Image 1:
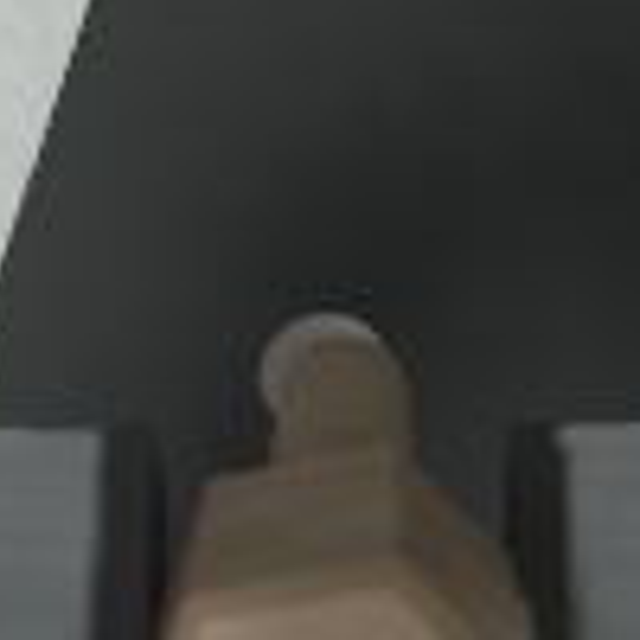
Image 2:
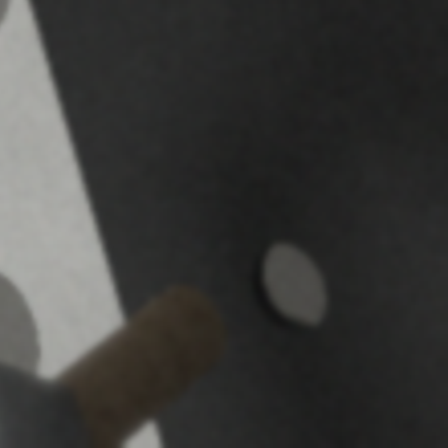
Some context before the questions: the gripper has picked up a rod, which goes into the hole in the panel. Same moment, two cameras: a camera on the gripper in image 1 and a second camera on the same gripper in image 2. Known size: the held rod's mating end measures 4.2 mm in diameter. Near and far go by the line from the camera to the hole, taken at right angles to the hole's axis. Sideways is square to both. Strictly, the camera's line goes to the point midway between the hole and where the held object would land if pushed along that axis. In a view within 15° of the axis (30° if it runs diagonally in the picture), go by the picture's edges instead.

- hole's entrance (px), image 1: (326, 377)
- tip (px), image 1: (344, 394)
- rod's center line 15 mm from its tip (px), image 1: (340, 510)
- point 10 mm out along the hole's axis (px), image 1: (343, 408)
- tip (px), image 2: (191, 326)
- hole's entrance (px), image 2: (287, 288)
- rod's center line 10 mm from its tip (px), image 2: (90, 409)
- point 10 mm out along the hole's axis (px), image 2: (199, 333)
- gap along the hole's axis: 10.3 mm
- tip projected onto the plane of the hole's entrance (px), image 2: (282, 280)
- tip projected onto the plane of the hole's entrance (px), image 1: (327, 364)
